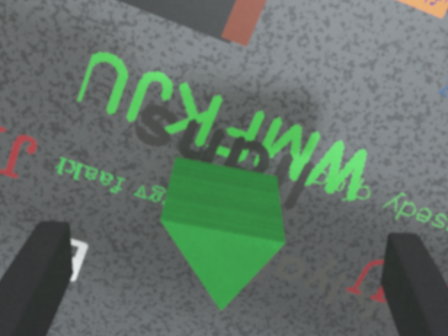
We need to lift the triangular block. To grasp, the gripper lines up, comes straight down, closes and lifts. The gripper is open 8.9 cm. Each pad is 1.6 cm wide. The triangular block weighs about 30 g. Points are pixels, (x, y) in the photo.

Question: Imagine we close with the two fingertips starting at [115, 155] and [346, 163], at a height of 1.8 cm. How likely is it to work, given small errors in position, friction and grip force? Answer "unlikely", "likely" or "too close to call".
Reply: too close to call
